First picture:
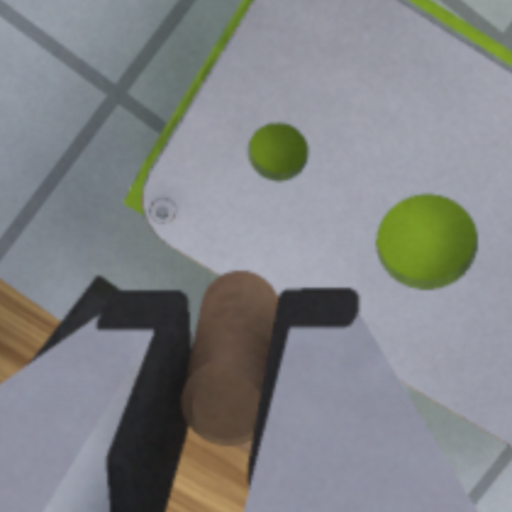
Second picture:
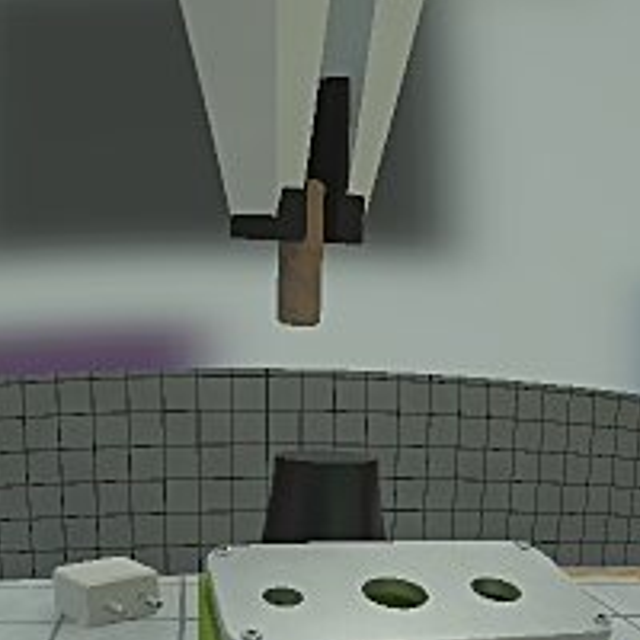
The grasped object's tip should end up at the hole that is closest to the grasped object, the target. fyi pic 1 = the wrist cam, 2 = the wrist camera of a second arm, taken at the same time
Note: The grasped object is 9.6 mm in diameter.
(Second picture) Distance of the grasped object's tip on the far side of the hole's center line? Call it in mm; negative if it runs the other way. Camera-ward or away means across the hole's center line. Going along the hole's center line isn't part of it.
0
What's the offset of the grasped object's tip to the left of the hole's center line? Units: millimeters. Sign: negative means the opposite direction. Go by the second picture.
0
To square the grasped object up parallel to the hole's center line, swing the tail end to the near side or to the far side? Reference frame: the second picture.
Near side
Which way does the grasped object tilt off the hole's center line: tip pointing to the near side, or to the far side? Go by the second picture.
Near side
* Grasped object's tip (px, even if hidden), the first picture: x=240, y=304
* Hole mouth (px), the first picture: x=278, y=152
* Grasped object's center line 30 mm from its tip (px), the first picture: x=229, y=396
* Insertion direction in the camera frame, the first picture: [0.01, -0.32, 0.95]
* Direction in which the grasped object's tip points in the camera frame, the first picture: [-0.05, -0.25, 0.97]
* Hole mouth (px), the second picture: x=282, y=596
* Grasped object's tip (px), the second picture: x=298, y=325
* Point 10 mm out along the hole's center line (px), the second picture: x=285, y=560
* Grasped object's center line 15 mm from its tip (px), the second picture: x=300, y=258
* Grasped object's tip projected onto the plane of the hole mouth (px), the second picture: x=282, y=596
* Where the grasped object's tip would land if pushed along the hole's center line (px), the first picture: x=278, y=151
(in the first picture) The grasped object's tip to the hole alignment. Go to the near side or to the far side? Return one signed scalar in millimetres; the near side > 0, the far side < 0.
0
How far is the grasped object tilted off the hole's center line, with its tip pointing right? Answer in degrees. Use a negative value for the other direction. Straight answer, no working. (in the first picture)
-2
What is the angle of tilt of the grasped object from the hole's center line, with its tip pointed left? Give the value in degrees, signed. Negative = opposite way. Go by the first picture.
+2
